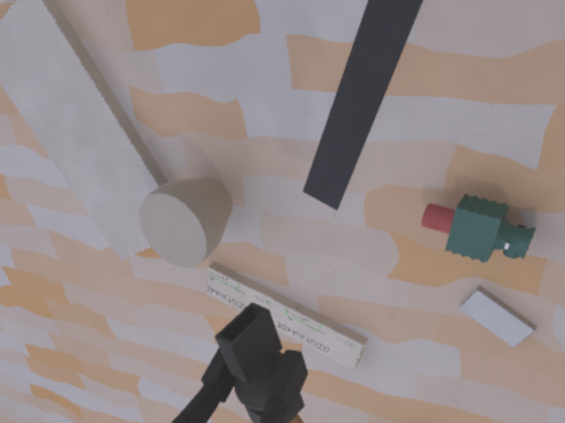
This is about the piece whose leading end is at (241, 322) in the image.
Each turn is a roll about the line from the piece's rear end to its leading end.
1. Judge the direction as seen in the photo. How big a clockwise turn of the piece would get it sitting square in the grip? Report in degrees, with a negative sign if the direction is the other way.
-19.9
